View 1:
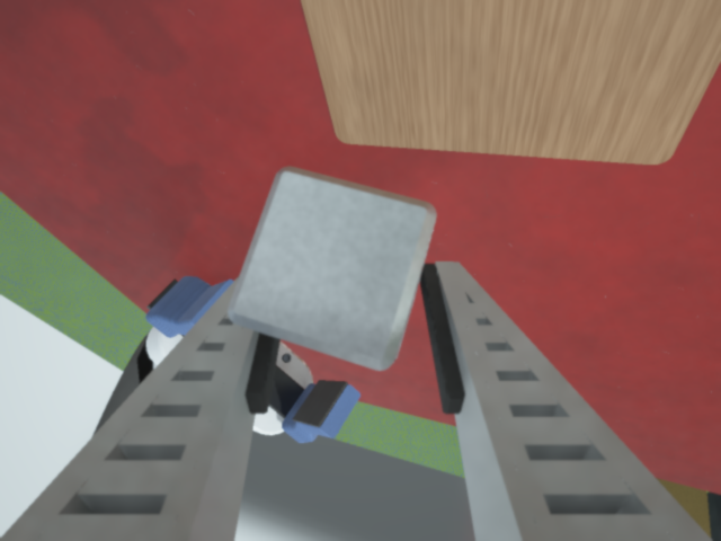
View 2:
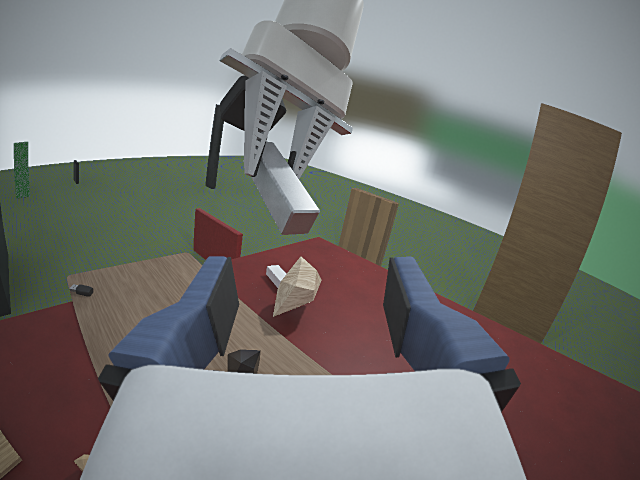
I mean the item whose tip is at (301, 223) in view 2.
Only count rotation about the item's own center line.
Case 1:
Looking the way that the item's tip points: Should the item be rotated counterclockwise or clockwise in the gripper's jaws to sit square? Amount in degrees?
18 degrees counterclockwise

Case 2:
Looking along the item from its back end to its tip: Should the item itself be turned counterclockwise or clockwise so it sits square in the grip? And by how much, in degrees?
18 degrees counterclockwise

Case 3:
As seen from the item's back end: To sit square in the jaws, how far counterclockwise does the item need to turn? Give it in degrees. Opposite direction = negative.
18
